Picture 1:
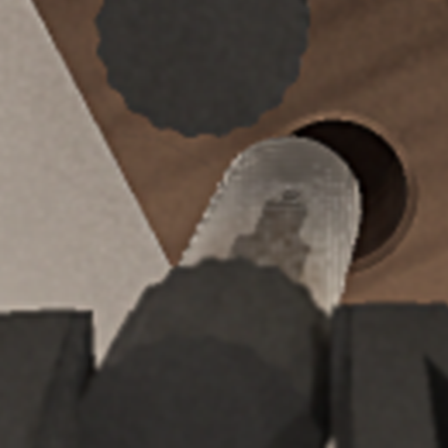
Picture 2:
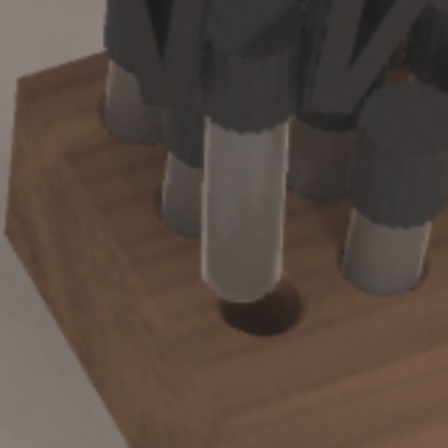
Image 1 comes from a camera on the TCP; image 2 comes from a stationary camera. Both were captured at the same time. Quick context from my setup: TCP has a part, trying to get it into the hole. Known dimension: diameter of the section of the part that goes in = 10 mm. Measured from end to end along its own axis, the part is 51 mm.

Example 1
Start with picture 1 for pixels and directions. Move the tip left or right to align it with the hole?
Right

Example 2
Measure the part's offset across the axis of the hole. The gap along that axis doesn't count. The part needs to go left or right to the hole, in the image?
Right
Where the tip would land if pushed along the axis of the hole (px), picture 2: (237, 296)
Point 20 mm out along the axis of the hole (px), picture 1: (333, 259)

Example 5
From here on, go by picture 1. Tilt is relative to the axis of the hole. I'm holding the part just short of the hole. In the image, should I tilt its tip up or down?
Down
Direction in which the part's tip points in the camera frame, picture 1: [0.18, -0.28, 0.94]
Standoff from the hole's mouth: 4.8 mm
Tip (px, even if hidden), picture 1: (289, 203)
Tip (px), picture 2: (240, 274)
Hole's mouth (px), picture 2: (260, 300)
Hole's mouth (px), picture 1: (333, 194)
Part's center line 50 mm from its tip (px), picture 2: (251, 23)

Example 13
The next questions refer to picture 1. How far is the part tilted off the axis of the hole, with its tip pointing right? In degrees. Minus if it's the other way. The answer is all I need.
4

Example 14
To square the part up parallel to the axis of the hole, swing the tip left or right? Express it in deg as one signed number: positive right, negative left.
-4
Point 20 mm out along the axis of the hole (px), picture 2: (277, 202)
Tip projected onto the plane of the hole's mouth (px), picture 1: (291, 189)
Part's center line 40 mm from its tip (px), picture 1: (222, 383)
